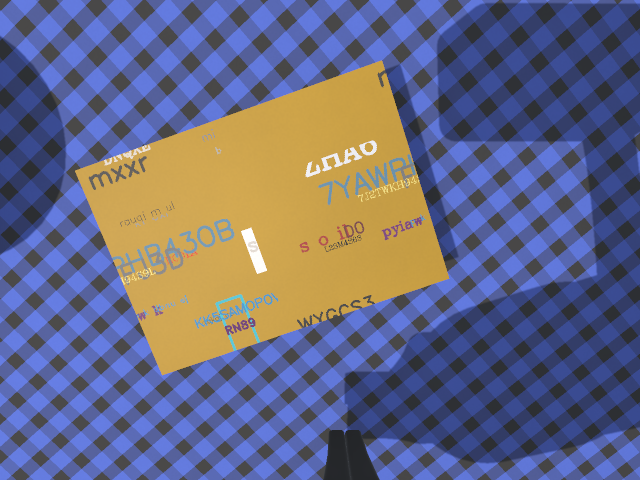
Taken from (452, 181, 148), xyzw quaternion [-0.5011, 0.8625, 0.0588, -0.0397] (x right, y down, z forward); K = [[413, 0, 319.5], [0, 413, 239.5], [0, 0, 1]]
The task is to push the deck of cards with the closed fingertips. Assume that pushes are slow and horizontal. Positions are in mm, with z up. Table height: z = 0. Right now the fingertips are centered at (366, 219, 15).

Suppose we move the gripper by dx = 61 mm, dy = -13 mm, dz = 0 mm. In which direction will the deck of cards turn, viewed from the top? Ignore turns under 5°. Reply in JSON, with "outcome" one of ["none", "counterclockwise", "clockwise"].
{"outcome": "none"}

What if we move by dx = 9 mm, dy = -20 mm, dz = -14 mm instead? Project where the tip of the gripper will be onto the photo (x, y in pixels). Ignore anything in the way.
(377, 382)

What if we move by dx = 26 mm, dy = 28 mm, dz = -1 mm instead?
(236, 425)
